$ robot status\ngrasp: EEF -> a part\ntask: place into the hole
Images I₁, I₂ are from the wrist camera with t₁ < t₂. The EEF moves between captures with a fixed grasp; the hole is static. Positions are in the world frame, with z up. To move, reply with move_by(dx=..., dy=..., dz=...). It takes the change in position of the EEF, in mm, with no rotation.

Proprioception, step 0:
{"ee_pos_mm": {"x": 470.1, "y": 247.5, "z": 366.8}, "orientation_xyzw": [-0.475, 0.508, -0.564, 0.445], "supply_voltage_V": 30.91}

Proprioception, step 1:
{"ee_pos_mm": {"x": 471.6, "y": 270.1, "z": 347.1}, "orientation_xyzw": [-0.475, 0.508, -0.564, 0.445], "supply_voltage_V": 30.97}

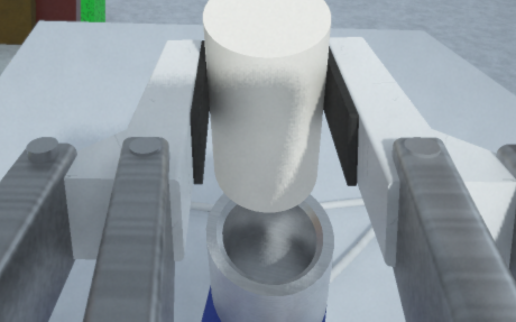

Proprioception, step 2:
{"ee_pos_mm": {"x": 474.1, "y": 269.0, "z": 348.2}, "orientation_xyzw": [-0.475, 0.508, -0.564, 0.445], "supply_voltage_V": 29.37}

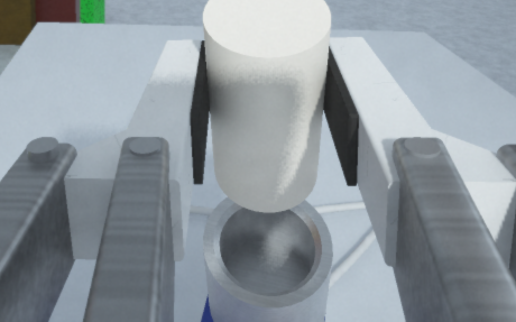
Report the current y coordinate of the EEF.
269.0

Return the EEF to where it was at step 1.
move_by(dx=-2.5, dy=1.1, dz=-1.1)

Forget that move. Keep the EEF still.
move_by(dx=0.0, dy=0.0, dz=0.0)
